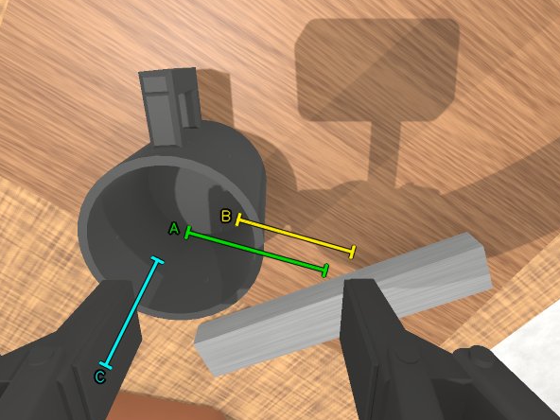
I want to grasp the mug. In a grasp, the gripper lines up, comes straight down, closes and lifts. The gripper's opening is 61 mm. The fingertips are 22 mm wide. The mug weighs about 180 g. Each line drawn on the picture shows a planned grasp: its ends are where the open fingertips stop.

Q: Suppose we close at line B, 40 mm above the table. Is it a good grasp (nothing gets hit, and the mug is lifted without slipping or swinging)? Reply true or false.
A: true
